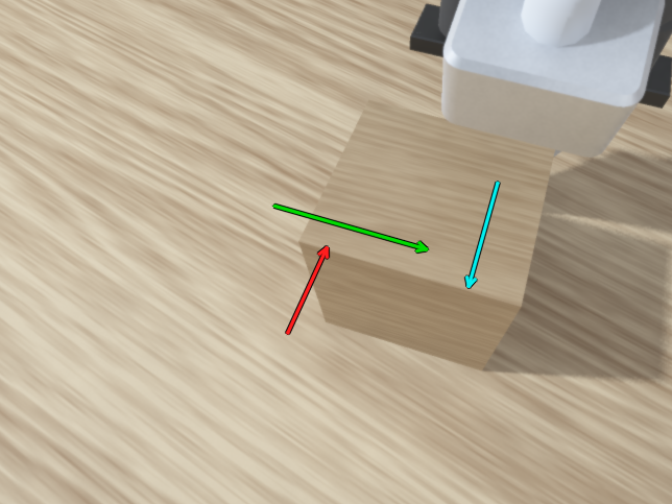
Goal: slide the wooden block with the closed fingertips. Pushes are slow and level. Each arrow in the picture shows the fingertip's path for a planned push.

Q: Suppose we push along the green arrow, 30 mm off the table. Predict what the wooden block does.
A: It slides along with almost no turn.
